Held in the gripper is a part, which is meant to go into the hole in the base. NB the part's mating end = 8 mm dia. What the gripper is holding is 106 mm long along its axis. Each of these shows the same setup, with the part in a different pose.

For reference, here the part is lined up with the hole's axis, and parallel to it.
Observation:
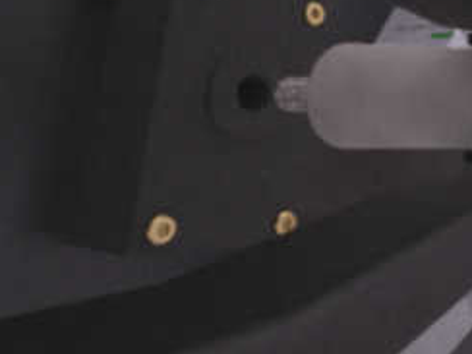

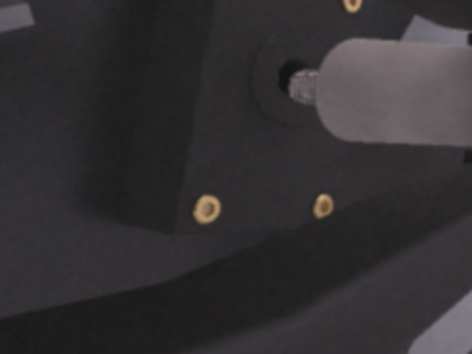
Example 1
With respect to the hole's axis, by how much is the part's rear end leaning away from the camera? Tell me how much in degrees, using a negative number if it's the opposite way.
-2

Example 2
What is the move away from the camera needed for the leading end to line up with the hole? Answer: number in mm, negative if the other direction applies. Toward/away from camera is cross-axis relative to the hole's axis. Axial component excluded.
2.4
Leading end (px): (302, 86)
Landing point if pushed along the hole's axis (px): (286, 86)

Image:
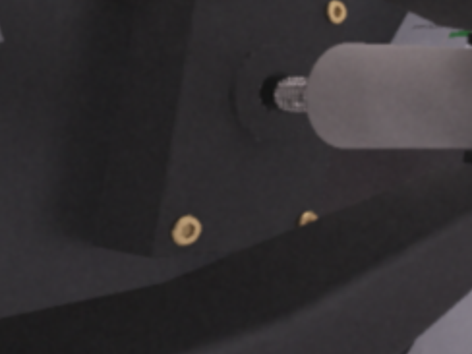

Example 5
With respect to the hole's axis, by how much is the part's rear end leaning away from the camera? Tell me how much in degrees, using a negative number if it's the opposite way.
0

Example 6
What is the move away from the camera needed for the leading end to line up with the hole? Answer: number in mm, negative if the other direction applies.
1.3
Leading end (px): (288, 94)
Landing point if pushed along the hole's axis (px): (273, 94)

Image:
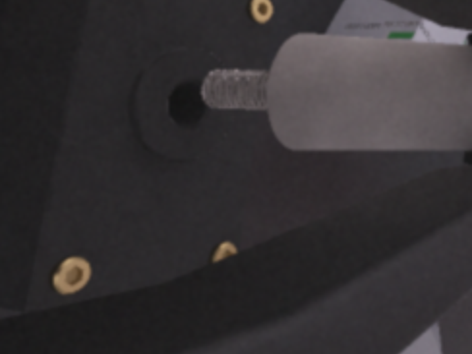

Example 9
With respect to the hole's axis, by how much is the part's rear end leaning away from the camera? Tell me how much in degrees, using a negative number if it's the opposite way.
11

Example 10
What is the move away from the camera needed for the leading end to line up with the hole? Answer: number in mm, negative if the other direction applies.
-1.9
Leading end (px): (214, 88)
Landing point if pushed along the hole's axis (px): (199, 88)

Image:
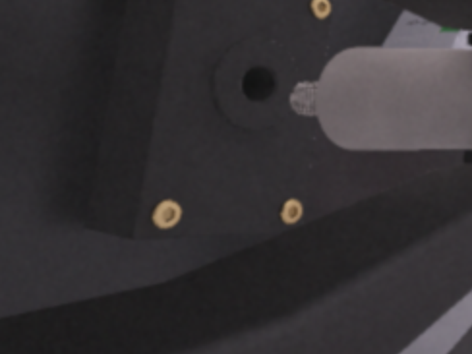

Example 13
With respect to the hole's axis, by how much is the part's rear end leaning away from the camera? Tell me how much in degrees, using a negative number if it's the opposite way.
0

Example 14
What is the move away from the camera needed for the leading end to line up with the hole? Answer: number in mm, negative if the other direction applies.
-1.9
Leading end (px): (303, 98)
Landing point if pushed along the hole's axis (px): (266, 97)

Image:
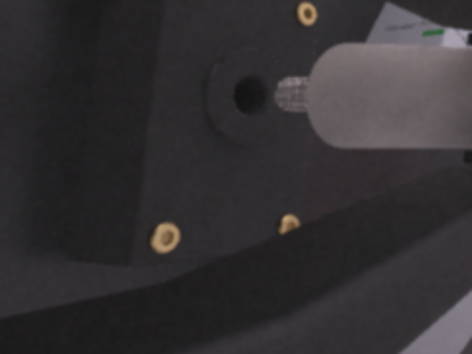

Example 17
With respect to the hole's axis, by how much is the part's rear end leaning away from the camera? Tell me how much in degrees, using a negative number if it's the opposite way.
-2

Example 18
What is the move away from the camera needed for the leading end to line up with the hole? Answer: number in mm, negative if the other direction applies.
-1.9
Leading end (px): (288, 94)
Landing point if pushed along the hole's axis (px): (258, 96)
